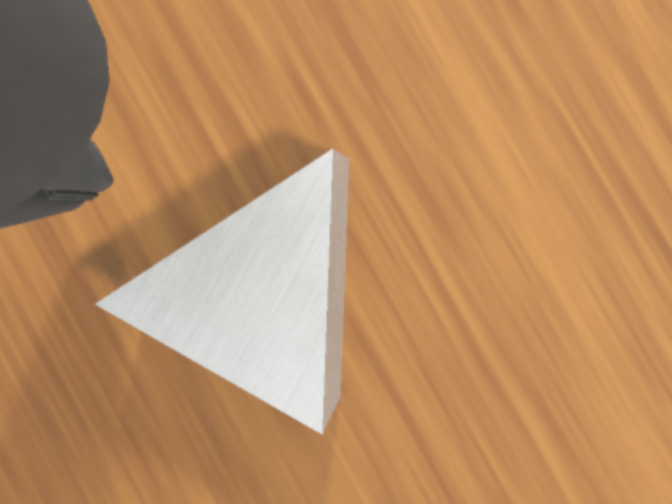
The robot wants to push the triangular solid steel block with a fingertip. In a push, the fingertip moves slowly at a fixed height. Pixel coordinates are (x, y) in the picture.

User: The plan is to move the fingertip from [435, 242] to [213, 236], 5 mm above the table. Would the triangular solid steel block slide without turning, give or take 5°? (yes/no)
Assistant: no
